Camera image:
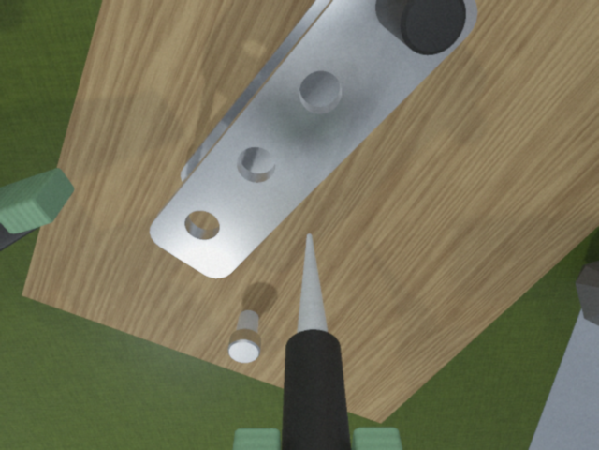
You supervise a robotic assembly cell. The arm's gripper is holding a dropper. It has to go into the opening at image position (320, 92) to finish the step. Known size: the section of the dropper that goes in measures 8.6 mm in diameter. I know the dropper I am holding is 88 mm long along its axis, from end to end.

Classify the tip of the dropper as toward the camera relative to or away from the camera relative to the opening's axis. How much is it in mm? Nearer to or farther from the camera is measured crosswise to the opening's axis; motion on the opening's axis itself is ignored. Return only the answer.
Away, 45.5 mm
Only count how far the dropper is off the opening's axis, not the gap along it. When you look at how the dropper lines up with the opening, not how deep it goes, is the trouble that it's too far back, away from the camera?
Yes
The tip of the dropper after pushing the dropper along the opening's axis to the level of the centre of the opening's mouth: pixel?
(308, 216)
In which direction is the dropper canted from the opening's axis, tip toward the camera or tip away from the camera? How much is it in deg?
0°
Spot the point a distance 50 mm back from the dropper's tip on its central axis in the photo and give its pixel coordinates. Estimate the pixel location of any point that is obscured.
(312, 346)
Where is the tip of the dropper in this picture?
(309, 235)
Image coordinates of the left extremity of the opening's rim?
(299, 94)
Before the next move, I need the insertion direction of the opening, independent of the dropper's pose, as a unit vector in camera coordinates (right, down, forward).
[0.00, -0.53, 0.85]
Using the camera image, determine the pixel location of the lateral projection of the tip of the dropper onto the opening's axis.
(322, 104)
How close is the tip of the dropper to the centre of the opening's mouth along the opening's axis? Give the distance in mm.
13.0 mm
